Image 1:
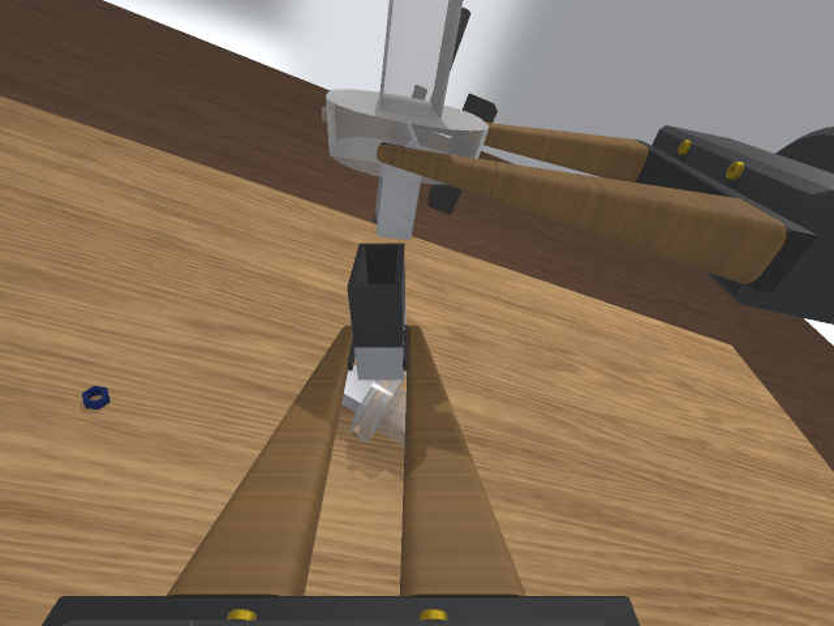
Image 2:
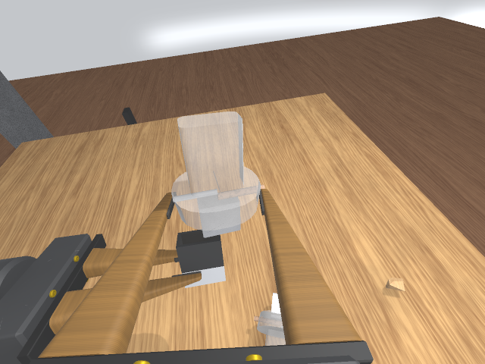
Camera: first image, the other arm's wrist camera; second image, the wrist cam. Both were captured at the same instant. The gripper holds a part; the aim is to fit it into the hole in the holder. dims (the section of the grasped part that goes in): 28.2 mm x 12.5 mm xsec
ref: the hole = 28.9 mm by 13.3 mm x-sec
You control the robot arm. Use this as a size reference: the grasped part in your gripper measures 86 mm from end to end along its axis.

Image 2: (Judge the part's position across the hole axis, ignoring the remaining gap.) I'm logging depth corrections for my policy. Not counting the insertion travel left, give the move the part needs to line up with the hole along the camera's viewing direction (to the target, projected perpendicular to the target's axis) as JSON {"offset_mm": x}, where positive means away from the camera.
{"offset_mm": 5.1}

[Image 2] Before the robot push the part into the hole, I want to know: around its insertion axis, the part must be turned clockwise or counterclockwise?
Clockwise

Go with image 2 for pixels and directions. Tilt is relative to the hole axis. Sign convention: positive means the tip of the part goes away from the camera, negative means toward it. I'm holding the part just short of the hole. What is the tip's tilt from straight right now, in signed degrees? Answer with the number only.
10

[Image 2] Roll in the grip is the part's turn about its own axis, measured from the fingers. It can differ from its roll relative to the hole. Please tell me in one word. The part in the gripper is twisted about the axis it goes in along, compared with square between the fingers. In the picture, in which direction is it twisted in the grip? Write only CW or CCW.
CCW

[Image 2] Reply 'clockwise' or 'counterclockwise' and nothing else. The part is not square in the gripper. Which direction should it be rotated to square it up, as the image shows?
clockwise

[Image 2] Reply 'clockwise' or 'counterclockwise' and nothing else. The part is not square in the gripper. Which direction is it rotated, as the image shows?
counterclockwise

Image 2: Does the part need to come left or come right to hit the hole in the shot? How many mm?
Left, 17.8 mm

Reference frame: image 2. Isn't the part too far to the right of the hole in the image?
Yes
